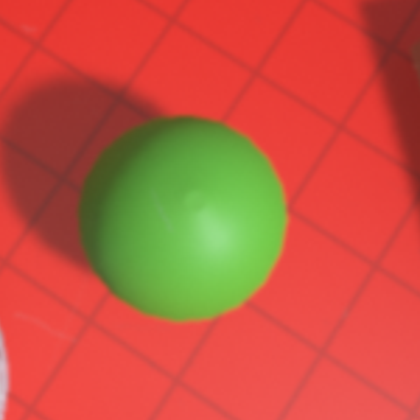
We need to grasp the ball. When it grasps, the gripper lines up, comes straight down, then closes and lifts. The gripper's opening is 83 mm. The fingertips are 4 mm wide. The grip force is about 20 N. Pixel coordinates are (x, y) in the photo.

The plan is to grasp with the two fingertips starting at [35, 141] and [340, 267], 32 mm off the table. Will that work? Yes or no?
Yes
